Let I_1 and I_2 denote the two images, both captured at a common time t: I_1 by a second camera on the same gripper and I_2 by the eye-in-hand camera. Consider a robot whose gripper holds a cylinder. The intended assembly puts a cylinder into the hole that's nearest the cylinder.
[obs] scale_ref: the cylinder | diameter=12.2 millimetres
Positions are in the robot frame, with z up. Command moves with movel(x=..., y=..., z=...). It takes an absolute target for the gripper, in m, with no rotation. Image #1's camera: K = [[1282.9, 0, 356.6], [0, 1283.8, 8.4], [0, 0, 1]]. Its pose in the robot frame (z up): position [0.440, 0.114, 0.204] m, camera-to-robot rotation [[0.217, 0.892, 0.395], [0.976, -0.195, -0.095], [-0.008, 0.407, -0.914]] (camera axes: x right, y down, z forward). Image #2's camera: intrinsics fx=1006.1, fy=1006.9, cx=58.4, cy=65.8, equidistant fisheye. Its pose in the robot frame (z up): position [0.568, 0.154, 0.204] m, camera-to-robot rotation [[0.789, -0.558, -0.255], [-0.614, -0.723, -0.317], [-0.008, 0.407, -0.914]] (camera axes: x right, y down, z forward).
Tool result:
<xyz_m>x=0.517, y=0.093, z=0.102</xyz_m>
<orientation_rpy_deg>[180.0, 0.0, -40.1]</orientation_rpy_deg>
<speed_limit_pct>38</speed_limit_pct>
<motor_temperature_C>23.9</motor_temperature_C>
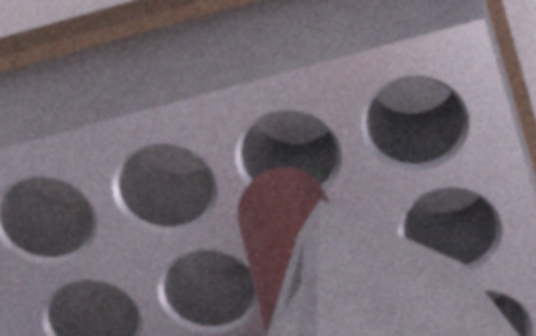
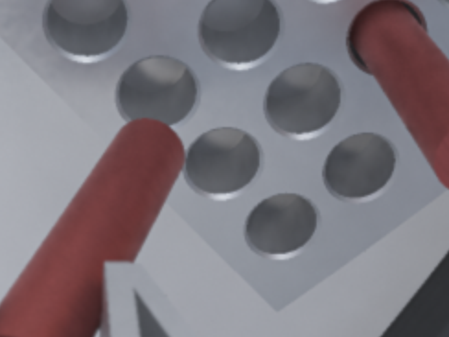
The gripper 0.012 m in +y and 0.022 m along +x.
movel(x=0.539, y=0.105, z=0.102)
